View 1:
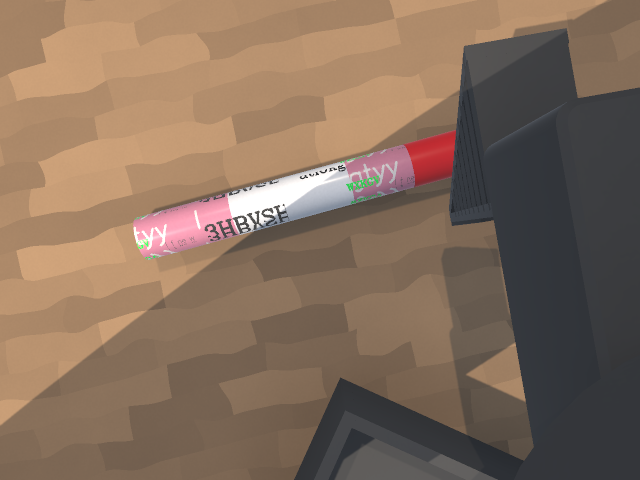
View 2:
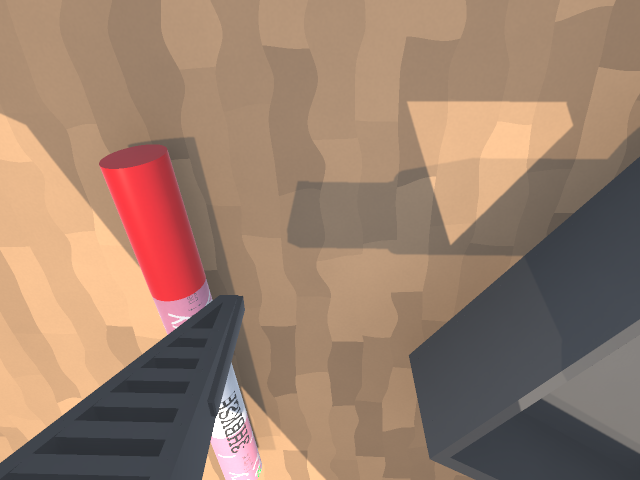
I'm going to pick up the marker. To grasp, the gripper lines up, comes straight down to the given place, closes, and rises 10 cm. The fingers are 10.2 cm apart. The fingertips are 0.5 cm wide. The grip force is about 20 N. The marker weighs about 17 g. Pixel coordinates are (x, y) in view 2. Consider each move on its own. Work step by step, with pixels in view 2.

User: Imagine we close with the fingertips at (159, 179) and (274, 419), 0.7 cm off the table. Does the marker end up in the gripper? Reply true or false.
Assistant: Way in: a finger hits the marker at (127, 174).
Answer: false

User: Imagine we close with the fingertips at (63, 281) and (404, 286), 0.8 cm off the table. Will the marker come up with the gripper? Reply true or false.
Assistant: Way in: clear.
The fingers overlap it by 0.8 cm from their tips.
Width at the pads: 1.6 cm
Once gripped, the pads press on it head-on.
Weight: about 17 g
Center of mass: (202, 353), 3.0 cm horizontally from the middle of where it's gripped
The pads can hold that.
Answer: true

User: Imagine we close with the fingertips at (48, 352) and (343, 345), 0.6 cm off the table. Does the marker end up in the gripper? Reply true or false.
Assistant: Way in: clear.
The fingers overlap it by 1.0 cm from their tips.
Width at the pads: 1.6 cm
Once gripped, the pads press on it head-on.
Weight: about 17 g
Center of mass: (202, 353), 0.1 cm horizontally from the middle of where it's gripped
The pads can hold that.
Answer: true

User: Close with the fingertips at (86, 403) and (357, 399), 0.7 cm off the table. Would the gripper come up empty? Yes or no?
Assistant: Way in: clear.
The fingers overlap it by 0.9 cm from their tips.
Width at the pads: 1.5 cm
Once gripped, the pads press on it head-on.
Weight: about 17 g
Center of mass: (202, 353), 2.7 cm horizontally from the middle of where it's gripped
The pads can hold that.
Answer: No

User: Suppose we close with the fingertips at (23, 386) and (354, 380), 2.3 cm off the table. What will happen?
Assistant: Way in: clear.
Between the pads: nothing. They close 0.7 cm short of it.
Answer: The fingers miss it, and close on air.
